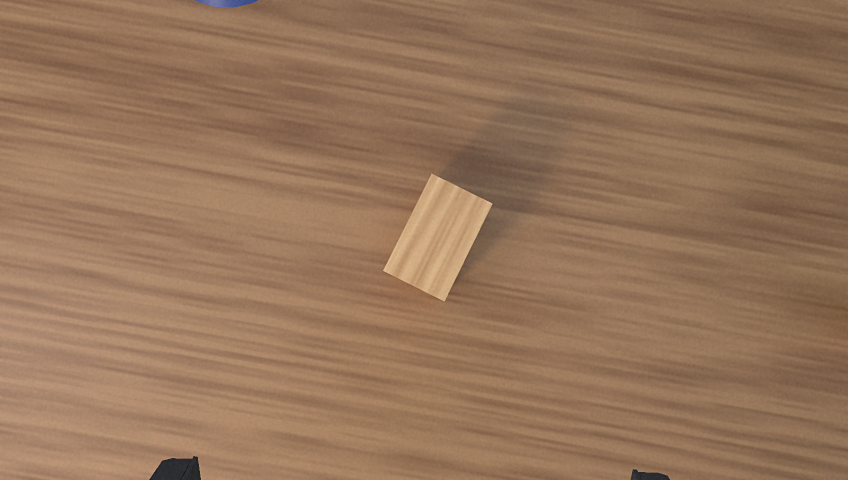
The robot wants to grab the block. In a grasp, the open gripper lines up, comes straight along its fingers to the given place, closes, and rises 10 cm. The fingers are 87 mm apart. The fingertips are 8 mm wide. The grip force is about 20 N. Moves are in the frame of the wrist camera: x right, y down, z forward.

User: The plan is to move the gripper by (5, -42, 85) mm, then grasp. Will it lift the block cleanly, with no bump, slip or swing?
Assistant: Yes.

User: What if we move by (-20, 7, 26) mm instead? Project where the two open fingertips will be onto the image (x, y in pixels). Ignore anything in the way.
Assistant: (159, 457) and (511, 468)
